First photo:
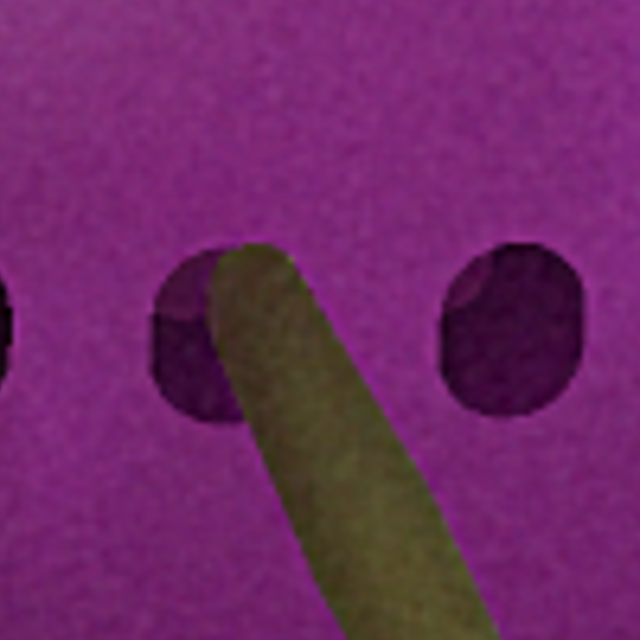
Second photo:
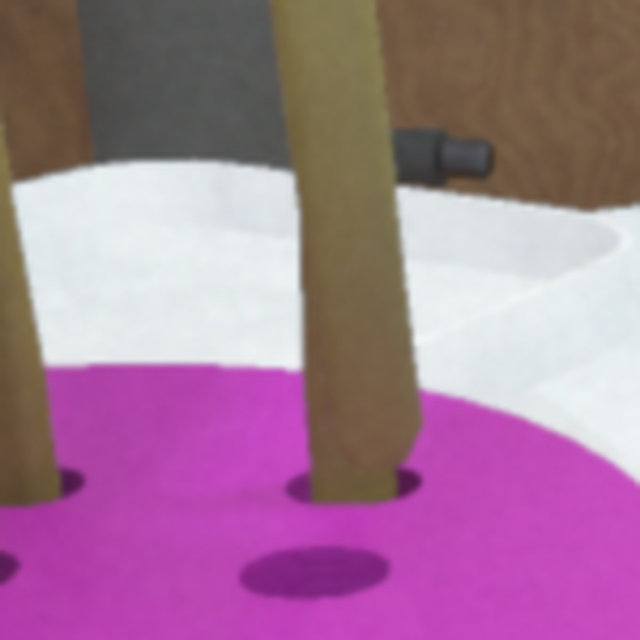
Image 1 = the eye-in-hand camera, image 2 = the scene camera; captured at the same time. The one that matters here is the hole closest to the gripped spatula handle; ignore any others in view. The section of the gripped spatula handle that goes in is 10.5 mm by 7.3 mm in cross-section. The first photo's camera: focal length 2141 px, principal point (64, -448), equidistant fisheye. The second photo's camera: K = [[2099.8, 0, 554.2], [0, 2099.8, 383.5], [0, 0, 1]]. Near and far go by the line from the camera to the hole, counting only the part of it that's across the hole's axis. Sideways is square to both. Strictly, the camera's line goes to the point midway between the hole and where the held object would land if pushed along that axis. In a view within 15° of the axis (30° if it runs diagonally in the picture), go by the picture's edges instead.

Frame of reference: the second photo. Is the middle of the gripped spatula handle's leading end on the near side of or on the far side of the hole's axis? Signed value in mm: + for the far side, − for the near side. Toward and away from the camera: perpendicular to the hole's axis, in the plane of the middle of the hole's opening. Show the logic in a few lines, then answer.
The second photo: leading end at (380, 460), hole at (314, 572)
The first photo: leading end at (246, 288), hole at (227, 337)
Let g be the gap along the axis, d the offset away from the second photo's camera, and s the offset to the right in the second photo
s ≈ 8.0 mm
In the second photo it looks 11.4 mm out along the axis: 0.92 g + 0.4 d - 0.01 s = 11.4
In the first photo it looks 3.0 mm across the axis (right is positive): -0.97 d + 0.23 s = 3.0
Solving: g = 13.0 mm, d = -1.2 mm
Answer: -1.2
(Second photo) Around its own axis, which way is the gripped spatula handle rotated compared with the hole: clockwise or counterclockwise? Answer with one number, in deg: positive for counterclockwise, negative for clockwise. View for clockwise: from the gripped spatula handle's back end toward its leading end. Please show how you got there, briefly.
Across its leading end, its midline runs from (351, 462) to (409, 458)
Matched to the hole, that would run from (352, 462) to (408, 459)
So it's rolled about 2° counterclockwise
Answer: 2
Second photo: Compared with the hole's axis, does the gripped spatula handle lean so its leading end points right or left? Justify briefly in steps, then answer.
Leading end at (380, 460)
30 mm back along its center line: (346, 193)
If it were straight, that would be at (362, 191)
The difference has a component of 15.8 px left
At about 9.67 px/mm, that's 15.8 / 9.67 = 1.6 mm
Its back end leans asin(1.6 / 30) = 3° that way, so its leading end points right
Answer: right
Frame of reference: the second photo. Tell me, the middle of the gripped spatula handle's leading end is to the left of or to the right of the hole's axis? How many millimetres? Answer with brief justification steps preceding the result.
Leading end at (380, 460), hole at (314, 572)
Gap along the axis ≈ 13.0 mm
Pushed straight in, it lands at (387, 570)
Its miss has a component of 73.1 px right
Scale that way ≈ 9.08 px/mm
Offset = 73.1 / 9.08 = 8.1 mm
Answer: right, 8.1 mm
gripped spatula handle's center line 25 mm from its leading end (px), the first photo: (300, 395)
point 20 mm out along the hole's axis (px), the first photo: (258, 407)
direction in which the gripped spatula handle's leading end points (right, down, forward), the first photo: [-0.07, 0.02, 1.00]
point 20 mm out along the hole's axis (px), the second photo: (301, 401)
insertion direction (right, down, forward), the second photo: [0.04, 0.95, 0.32]
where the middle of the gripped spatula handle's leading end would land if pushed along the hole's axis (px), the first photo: (227, 250)
